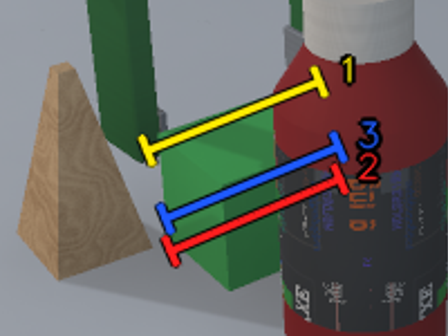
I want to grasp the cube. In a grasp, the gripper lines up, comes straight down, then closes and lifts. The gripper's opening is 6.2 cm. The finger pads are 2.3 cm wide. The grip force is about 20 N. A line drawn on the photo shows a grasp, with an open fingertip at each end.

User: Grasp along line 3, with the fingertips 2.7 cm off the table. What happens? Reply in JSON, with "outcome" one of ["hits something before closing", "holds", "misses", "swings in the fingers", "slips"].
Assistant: {"outcome": "holds"}
